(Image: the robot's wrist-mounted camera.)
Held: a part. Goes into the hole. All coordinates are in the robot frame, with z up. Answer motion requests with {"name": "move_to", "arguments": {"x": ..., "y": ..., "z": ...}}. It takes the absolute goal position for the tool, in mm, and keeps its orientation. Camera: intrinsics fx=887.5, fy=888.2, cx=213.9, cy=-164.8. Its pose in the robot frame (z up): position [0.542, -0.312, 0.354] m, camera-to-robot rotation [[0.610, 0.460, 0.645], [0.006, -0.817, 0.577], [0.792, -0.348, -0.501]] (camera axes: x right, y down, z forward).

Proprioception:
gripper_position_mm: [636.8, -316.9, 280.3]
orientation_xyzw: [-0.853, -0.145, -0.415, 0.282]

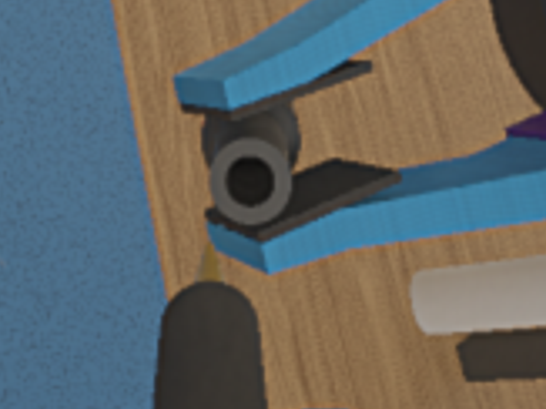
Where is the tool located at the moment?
[636.8, -316.9, 280.3]
